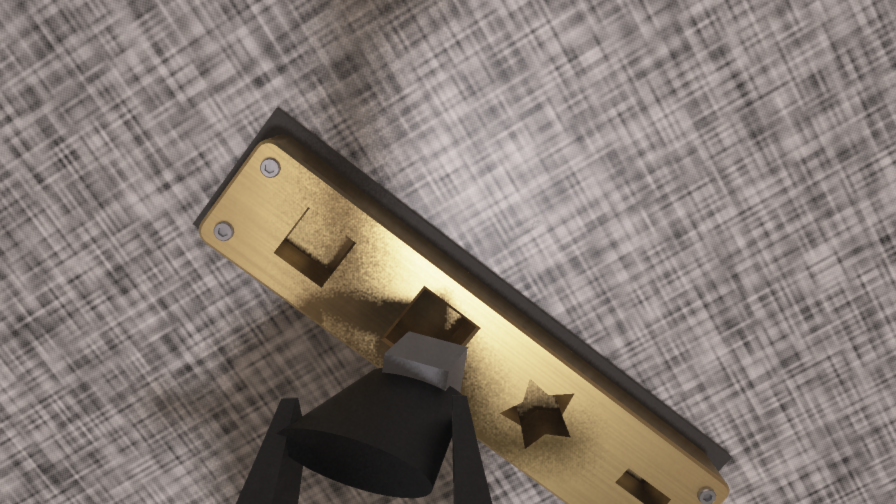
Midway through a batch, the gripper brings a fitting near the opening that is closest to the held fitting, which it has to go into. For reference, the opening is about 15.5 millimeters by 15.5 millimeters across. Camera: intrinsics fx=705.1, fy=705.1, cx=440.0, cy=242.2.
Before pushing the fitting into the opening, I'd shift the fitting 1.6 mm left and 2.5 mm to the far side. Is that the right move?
No. That move goes the wrong way. Tilt the fitting's rear end 18° right, pivoting on its tip. Turn it 29° clockwise, as seen from its rear end. Shift the fitting 1.6 mm left and 2.5 mm to the near side. Then guide it straight in.

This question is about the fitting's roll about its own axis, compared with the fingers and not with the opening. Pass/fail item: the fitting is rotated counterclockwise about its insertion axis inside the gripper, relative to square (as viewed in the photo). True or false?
False

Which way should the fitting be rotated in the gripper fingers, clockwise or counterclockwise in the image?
Counterclockwise

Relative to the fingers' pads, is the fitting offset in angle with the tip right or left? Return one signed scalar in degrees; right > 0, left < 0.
+18

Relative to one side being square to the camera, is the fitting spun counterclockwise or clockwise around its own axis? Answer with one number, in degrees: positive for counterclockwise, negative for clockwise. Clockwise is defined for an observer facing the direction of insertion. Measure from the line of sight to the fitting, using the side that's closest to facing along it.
+29
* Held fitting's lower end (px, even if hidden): (437, 363)
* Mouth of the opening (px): (430, 333)
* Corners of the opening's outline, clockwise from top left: (424, 289), (476, 328), (436, 376), (384, 338)
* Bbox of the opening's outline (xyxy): [384, 289, 476, 376]
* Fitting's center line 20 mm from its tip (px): (405, 400)
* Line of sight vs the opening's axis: 20°
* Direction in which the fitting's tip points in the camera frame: [0.31, -0.20, 0.93]

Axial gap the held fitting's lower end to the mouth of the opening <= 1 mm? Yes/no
No
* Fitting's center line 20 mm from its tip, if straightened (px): (436, 404)
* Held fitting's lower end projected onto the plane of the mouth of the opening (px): (437, 343)
